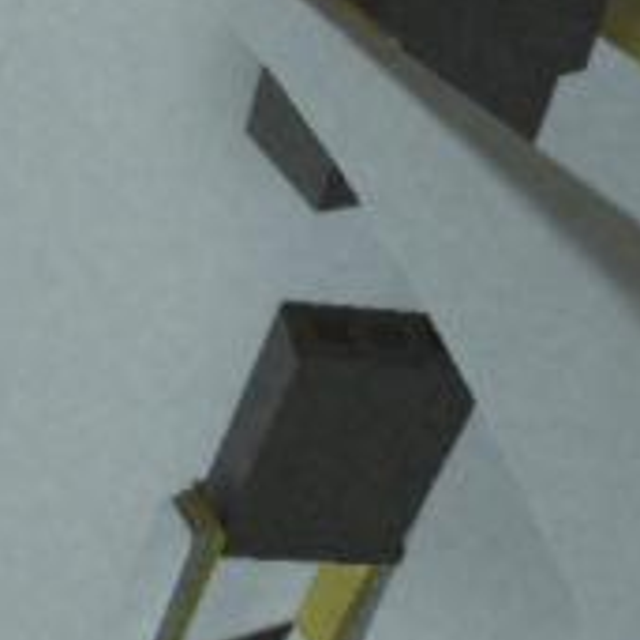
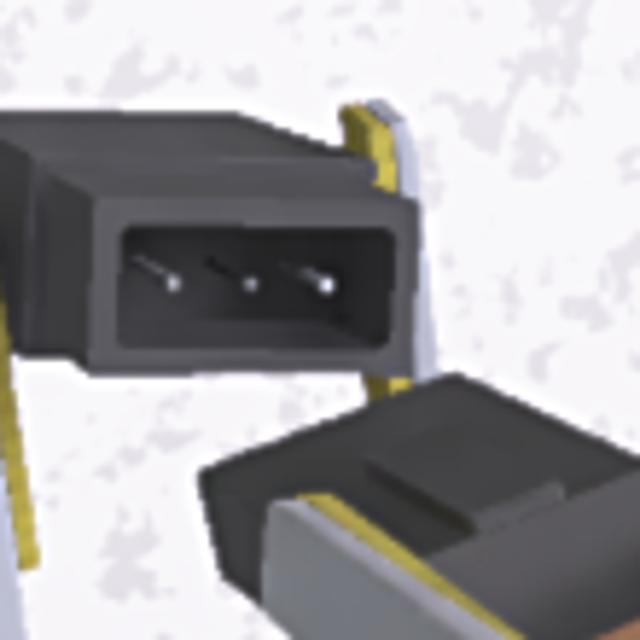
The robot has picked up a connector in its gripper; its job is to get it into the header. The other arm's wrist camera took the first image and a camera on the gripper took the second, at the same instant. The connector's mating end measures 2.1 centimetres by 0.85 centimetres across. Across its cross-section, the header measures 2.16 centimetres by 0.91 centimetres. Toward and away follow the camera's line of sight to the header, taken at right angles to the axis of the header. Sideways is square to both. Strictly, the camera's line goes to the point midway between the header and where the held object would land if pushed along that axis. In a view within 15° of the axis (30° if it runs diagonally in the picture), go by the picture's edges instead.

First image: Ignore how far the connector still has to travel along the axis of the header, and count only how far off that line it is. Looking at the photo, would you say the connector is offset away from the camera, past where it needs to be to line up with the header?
No

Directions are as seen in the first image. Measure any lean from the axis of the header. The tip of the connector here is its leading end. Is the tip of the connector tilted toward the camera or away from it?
away

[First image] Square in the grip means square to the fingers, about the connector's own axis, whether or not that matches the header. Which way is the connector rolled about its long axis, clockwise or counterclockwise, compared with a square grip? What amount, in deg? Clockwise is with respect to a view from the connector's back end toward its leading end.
Counterclockwise, 19°

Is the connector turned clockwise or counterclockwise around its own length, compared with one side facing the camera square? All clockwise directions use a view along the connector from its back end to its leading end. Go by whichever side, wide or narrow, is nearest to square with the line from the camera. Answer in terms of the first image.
Clockwise

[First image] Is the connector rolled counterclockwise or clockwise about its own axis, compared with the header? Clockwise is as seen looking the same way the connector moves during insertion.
Counterclockwise

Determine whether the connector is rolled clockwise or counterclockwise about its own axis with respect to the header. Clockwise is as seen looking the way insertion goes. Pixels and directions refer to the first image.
Counterclockwise
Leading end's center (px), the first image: (388, 335)
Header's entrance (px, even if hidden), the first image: (387, 153)
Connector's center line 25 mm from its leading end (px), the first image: (301, 516)
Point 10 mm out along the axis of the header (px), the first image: (358, 238)
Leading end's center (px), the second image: (341, 474)
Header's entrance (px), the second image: (258, 288)
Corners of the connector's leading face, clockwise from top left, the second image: (189, 468), (460, 365), (484, 479), (218, 584)
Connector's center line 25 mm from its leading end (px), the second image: (516, 579)
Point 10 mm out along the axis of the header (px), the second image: (309, 315)
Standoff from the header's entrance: 13.5 mm
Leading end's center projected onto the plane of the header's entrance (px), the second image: (272, 426)
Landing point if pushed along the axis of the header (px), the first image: (433, 220)
